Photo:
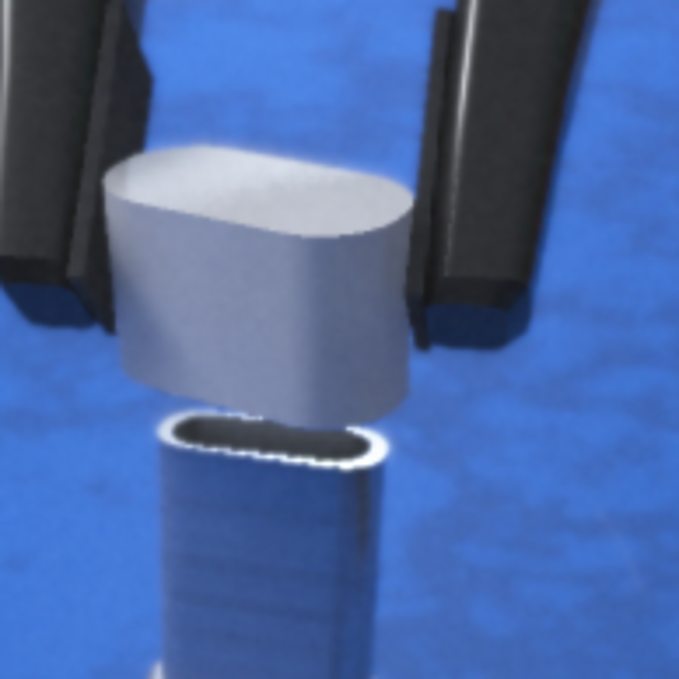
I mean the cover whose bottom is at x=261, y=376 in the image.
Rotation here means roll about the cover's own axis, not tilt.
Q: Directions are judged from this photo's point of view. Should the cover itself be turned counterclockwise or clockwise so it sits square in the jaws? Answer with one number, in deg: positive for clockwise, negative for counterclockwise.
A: -21
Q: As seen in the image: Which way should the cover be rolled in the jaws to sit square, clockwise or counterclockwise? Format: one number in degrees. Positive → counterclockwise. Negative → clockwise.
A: 21
